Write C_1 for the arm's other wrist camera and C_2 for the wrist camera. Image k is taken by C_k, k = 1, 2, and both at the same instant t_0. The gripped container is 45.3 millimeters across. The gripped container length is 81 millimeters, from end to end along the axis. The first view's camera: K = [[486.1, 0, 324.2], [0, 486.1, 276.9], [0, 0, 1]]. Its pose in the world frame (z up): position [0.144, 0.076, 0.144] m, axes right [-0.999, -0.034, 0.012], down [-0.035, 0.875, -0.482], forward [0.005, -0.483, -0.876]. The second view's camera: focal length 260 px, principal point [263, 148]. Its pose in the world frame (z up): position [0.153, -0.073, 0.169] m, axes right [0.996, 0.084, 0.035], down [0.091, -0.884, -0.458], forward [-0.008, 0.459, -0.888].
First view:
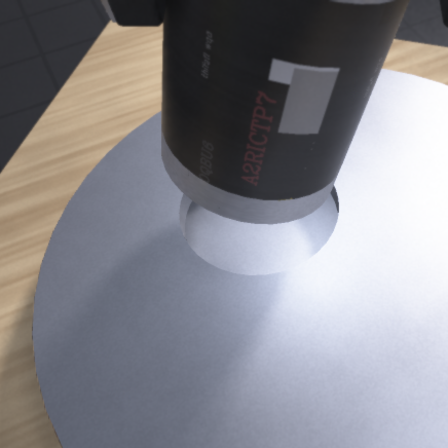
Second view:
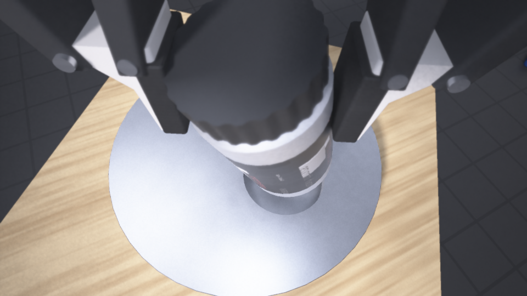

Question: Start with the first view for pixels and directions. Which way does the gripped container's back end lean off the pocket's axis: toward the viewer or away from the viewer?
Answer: away
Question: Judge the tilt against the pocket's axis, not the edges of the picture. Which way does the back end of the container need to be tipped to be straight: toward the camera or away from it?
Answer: The back end needs to be tipped toward the camera.
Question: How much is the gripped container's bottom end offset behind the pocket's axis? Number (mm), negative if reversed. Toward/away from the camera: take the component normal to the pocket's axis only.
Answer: -2.3
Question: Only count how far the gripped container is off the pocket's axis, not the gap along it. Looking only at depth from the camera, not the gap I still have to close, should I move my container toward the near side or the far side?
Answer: Toward the far side.
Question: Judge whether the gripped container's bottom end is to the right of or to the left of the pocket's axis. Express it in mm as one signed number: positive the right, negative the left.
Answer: -0.5
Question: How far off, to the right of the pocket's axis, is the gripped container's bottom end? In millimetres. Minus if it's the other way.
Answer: -0.5
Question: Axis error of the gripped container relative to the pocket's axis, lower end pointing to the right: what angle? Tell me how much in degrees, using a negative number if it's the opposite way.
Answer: -16.4
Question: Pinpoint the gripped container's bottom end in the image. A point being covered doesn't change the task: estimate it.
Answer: [250, 163]
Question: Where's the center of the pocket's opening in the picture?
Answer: [259, 205]
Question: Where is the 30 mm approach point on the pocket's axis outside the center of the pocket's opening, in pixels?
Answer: [247, 133]
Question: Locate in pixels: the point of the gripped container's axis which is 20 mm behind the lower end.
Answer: [264, 100]
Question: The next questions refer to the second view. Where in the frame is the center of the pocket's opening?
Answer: [284, 174]
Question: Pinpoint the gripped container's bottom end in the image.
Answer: [288, 155]
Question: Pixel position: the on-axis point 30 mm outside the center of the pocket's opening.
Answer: [290, 151]
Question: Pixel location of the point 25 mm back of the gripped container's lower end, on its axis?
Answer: [280, 136]
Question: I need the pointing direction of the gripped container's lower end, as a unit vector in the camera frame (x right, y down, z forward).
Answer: [0.24, 0.35, 0.90]
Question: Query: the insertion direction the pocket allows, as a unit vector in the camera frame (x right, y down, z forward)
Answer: [-0.03, 0.46, 0.89]
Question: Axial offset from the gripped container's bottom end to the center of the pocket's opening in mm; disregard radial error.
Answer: 21.4 mm
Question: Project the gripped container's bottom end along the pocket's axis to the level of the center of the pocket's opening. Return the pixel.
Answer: [284, 170]
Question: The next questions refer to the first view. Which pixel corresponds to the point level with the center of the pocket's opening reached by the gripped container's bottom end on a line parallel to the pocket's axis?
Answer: [259, 211]
